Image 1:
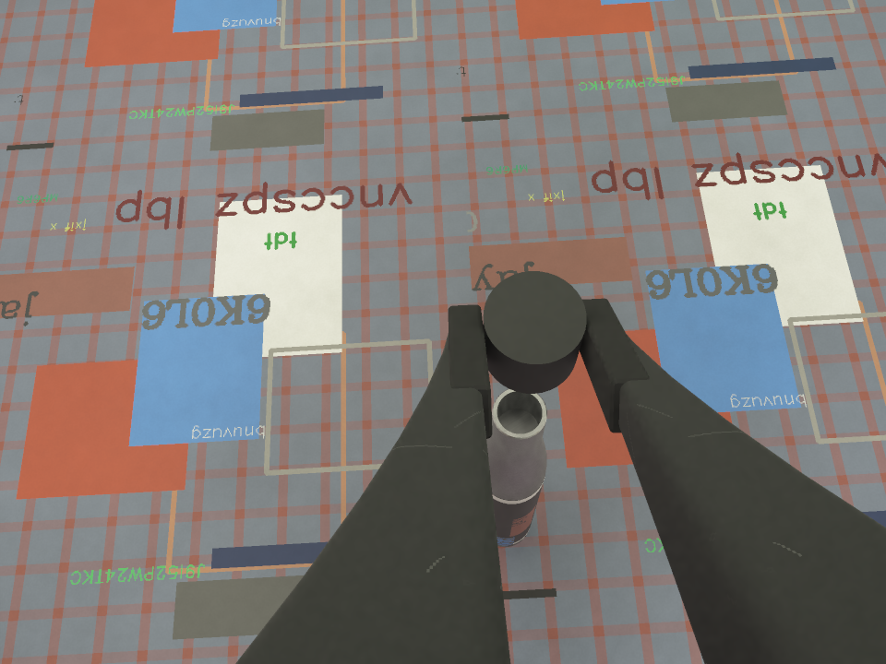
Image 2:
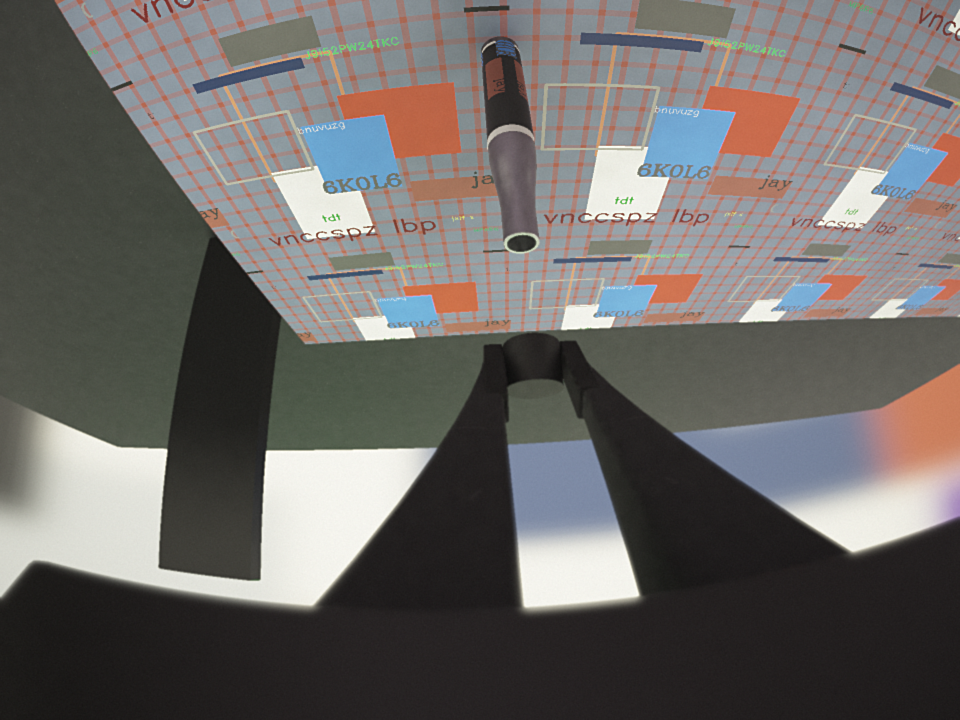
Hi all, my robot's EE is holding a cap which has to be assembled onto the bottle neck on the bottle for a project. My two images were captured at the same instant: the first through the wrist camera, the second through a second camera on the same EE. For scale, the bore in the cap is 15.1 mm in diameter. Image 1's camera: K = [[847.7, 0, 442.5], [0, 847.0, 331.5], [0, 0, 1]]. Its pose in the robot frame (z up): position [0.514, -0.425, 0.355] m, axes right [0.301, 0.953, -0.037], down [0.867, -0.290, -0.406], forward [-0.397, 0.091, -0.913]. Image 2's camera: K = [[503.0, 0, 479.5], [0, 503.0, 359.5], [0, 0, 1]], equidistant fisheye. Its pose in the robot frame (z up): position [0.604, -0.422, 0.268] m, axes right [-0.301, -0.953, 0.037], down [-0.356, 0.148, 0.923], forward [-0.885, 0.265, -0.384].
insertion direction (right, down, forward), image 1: [0.04, 0.41, 0.91]
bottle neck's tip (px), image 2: (521, 243)
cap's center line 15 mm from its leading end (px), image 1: (534, 317)
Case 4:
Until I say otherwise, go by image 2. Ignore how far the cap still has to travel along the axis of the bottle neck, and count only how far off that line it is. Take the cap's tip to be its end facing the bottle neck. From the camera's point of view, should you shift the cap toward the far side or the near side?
The far side
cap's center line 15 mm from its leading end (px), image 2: (534, 388)
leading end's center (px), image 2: (530, 344)
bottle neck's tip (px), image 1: (519, 412)
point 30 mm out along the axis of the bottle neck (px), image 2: (528, 316)
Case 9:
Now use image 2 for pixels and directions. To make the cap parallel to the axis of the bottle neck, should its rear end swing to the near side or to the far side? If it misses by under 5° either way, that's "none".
none
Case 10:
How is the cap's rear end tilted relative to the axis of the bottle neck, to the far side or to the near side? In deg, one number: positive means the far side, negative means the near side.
0
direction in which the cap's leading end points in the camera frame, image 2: [-0.04, -0.92, 0.38]
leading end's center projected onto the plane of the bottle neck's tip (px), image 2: (521, 242)
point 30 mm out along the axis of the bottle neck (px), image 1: (526, 366)
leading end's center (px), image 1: (529, 349)
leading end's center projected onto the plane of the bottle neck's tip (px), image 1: (520, 415)
